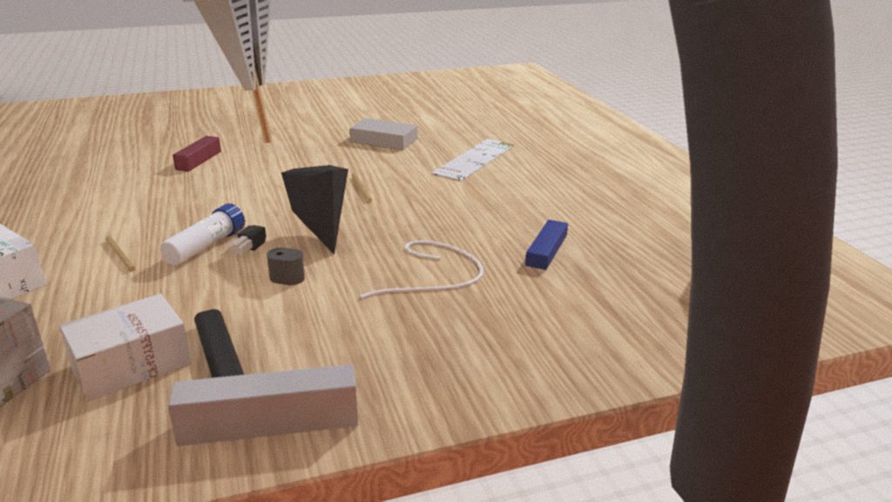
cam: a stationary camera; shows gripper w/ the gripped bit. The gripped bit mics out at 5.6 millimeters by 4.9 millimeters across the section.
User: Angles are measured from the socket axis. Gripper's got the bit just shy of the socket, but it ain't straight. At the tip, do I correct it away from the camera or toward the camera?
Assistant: Away
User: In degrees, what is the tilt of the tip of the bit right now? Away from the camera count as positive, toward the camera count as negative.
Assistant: -4°
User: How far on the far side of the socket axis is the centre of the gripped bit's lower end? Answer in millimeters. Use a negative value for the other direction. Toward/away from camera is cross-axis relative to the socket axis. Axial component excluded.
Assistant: 1.8
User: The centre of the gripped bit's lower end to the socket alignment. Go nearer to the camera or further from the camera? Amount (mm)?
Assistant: nearer, 1.8 mm
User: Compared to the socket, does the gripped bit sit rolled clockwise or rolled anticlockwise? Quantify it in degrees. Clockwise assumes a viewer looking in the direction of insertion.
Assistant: Unclear from this view: somewhere between 28 deg clockwise and 29 deg anticlockwise. I'd look again from closer, or from another side.
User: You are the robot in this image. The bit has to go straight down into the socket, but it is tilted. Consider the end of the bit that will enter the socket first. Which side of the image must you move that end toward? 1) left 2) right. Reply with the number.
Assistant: 1
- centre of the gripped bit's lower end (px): (268, 142)
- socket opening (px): (279, 253)
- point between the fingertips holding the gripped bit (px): (255, 87)
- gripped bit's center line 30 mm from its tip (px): (258, 100)
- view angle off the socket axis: 62 deg
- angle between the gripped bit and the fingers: 2 deg
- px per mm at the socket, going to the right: 1.4
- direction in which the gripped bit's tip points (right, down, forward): [0.12, 0.89, 0.43]
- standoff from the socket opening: 87.9 mm
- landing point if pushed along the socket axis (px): (280, 252)
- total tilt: 8 deg
